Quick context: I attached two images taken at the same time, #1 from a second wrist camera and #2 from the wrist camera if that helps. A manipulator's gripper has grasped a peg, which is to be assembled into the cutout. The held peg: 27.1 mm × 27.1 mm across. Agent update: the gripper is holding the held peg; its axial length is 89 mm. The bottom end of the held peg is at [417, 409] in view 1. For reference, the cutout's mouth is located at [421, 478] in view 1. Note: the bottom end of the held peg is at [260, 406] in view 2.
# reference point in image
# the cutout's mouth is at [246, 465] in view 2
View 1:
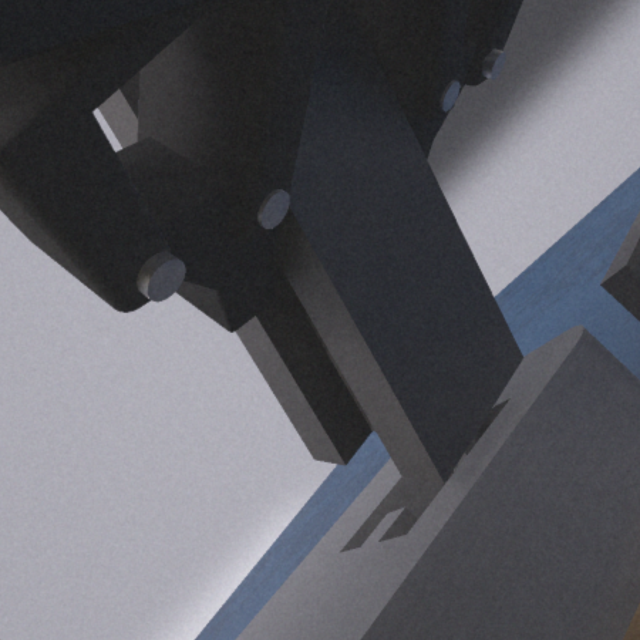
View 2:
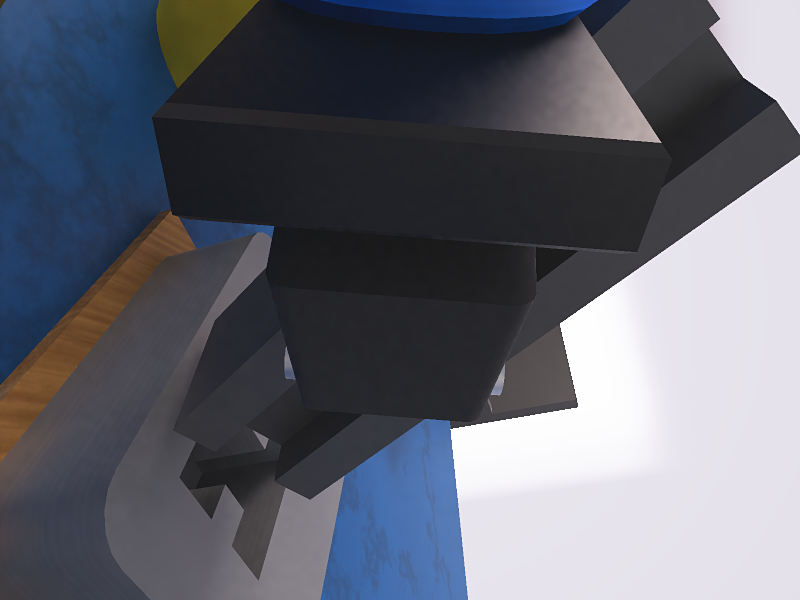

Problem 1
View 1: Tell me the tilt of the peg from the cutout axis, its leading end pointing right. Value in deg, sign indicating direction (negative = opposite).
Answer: -12

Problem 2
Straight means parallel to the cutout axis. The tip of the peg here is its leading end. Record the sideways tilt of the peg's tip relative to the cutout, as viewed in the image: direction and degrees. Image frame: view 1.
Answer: Left, 12°

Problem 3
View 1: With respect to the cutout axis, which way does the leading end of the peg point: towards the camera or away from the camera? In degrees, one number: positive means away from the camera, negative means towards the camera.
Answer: 26

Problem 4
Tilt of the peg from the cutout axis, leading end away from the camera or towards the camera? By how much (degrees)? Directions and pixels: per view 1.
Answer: 26 deg away

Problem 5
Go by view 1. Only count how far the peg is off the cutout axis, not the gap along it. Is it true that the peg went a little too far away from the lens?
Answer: No

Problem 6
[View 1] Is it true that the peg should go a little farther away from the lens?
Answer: Yes

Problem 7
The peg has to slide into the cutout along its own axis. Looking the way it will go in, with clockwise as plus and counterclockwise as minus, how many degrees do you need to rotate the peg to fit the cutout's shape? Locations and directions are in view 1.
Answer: +5°

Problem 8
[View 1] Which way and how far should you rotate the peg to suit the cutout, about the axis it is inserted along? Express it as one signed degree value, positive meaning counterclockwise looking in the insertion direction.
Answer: -5°

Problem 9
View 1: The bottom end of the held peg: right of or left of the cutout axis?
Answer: Right
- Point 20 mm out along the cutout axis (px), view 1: [344, 394]
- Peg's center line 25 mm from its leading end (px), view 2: [348, 330]
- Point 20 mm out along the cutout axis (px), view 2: [338, 450]
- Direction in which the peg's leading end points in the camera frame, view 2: [-0.69, 0.58, 0.44]
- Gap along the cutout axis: 10.4 mm
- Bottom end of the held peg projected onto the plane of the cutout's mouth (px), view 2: [210, 415]
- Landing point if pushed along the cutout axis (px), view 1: [463, 458]
